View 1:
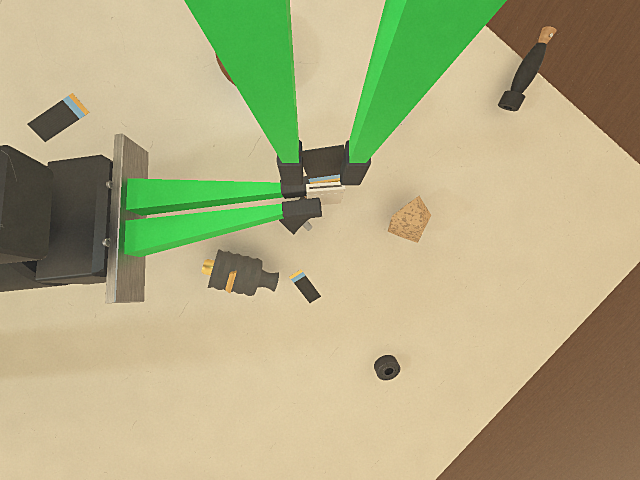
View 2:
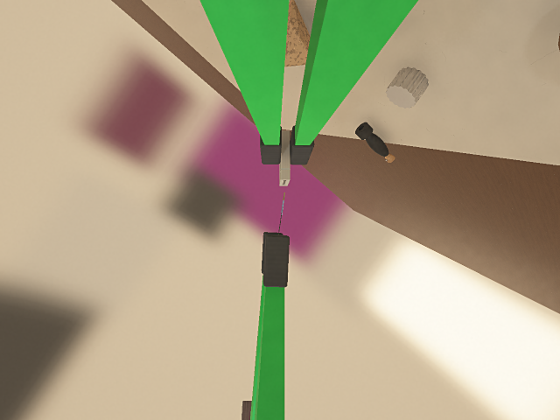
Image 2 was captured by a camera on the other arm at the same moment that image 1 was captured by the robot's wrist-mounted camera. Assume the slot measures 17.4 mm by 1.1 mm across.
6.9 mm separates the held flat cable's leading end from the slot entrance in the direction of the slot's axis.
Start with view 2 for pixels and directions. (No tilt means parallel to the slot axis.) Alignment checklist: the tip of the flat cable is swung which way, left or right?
right
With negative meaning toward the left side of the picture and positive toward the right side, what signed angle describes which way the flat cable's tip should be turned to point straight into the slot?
-8.1°
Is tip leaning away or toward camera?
away
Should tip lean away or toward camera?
toward
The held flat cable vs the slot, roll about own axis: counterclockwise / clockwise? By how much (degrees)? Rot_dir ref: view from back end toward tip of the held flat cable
counterclockwise, 1.7°
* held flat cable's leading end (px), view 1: (326, 181)
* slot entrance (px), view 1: (325, 186)
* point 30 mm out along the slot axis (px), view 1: (329, 160)
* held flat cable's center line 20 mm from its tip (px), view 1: (324, 170)
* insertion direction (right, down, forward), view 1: [-0.03, 0.20, 0.98]
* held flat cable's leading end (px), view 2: (284, 196)
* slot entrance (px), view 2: (284, 183)
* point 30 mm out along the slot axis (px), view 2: (284, 241)
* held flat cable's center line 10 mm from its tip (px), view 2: (281, 215)
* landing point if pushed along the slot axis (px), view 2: (284, 183)
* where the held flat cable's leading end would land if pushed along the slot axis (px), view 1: (325, 186)
